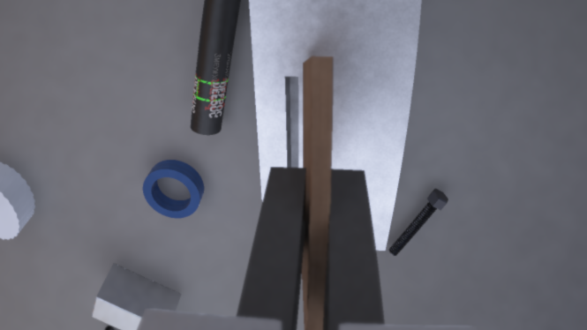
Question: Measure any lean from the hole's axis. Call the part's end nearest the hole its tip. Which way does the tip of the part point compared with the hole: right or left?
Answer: Left
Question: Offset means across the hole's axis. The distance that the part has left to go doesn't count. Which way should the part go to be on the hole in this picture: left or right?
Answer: left
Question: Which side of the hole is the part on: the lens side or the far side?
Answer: the lens side
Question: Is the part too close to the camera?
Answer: Yes.
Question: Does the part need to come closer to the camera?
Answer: No.
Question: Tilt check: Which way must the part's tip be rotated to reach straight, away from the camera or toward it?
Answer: The tip must be rotated 18° toward the camera.
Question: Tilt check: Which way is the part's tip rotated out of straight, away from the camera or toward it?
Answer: The tip is rotated 18° away from the camera.
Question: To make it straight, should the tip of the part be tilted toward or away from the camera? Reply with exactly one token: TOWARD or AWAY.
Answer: TOWARD
